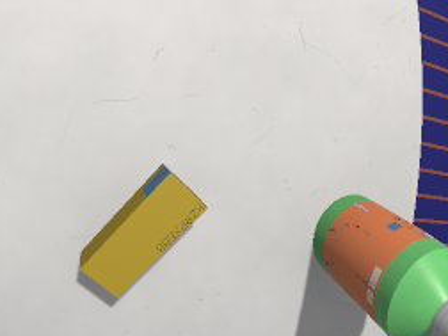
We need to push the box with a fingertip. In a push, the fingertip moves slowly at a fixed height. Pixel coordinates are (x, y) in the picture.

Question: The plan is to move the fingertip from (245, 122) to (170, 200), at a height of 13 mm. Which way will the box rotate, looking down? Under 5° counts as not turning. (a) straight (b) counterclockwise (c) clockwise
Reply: a
